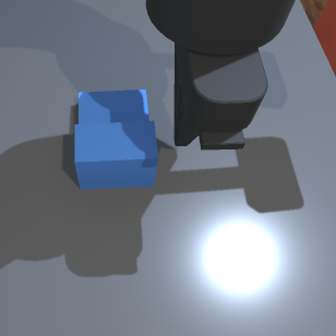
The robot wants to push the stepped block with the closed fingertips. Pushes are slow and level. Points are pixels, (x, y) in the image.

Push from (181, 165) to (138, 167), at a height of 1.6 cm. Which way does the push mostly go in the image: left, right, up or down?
left

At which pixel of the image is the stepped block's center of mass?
(114, 142)

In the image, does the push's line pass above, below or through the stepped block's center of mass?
Below it

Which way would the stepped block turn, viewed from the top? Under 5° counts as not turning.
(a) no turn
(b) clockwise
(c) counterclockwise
b
